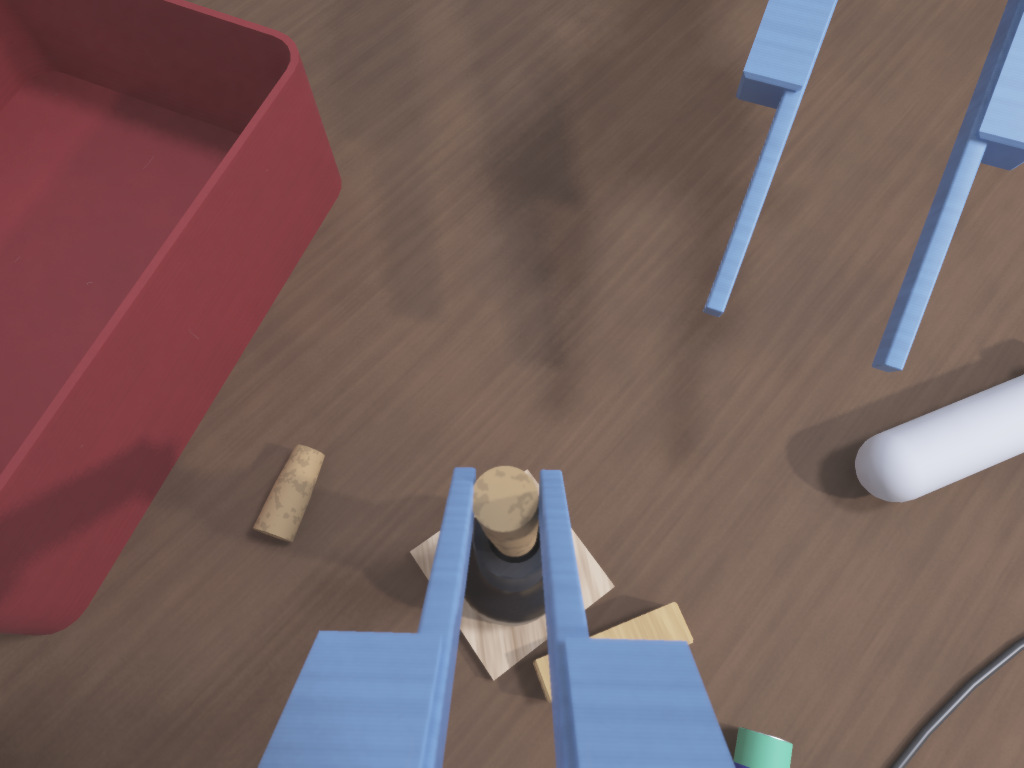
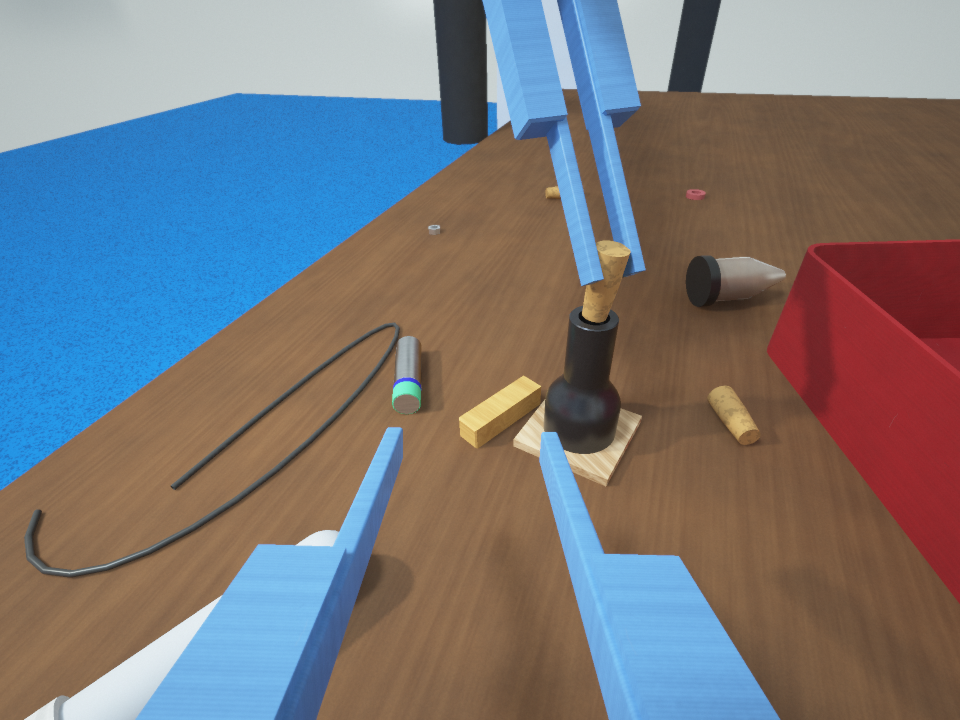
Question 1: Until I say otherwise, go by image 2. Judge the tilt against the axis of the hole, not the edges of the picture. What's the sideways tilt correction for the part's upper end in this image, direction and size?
Left, 6.2°
